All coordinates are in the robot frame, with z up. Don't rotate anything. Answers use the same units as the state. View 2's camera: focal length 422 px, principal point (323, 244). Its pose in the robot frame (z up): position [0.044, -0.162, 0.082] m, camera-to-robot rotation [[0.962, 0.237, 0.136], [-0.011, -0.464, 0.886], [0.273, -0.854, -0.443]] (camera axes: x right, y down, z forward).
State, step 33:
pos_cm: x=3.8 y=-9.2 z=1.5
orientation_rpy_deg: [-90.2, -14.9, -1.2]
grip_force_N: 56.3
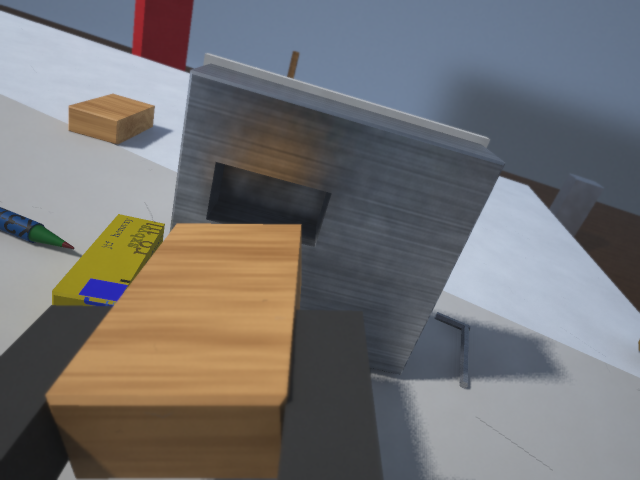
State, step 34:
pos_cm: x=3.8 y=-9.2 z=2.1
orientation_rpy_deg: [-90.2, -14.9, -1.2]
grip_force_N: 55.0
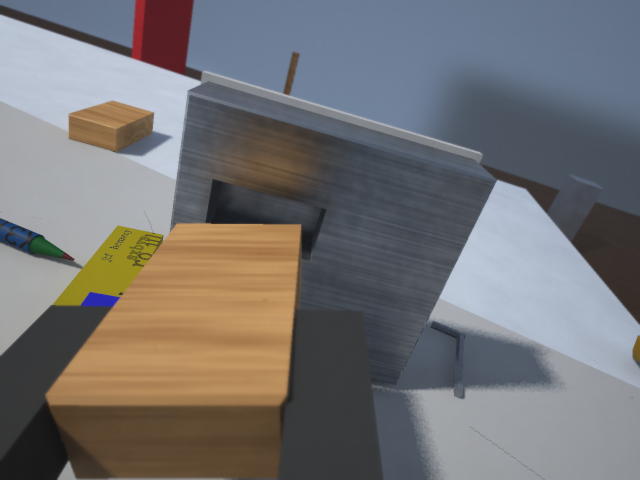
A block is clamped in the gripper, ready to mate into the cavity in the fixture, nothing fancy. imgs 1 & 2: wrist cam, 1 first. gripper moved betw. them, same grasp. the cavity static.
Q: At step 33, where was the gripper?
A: x=3.8 y=-9.2 z=1.5

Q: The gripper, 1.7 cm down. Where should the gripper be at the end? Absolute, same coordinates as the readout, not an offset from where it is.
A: x=3.8 y=-9.2 z=0.4

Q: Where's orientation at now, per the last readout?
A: [-90.2, -14.9, -1.2]

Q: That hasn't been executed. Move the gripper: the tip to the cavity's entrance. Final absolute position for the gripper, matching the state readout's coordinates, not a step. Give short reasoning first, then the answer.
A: Now at x=3.8 y=-9.2 z=2.1
Move by x=0.4 y=1.7 z=0.3
x: 3.8 + 0.4 = 4.2
y: -9.2 + 1.7 = -7.5
z: 2.1 + 0.3 = 2.4
Final answer: x=4.2 y=-7.5 z=2.4
